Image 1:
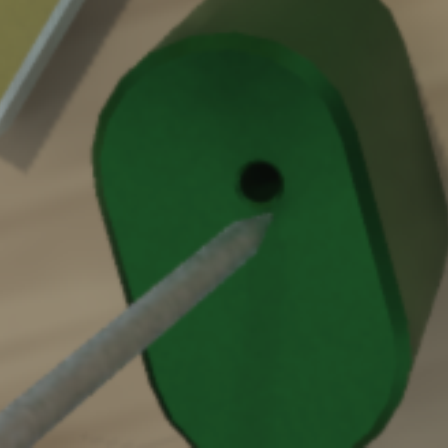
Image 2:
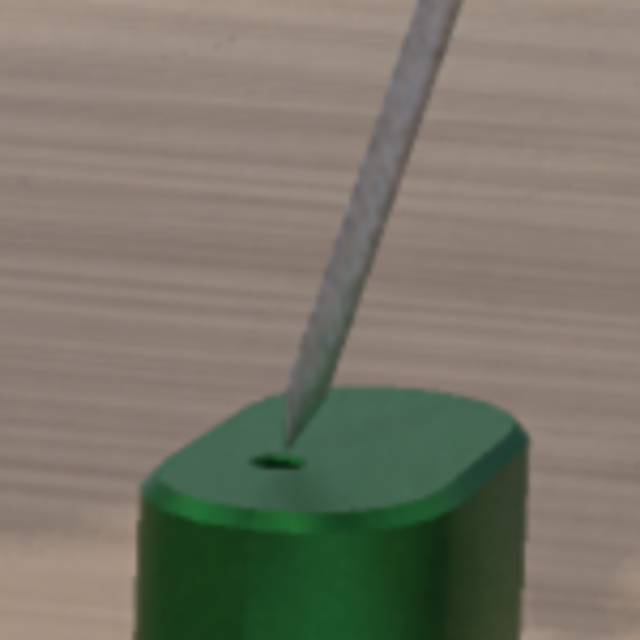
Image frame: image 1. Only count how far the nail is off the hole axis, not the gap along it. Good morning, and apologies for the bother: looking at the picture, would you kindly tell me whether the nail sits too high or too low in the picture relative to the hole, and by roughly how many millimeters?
Too low, by 2.1 mm
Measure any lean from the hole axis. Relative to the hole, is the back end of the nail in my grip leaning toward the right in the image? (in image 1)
No
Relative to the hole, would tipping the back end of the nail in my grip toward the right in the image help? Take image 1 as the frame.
Yes
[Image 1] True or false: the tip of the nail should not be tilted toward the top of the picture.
True
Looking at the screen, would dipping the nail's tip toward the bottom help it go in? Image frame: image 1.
Yes
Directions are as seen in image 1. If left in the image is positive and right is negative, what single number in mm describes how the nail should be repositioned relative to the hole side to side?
+0.8 mm
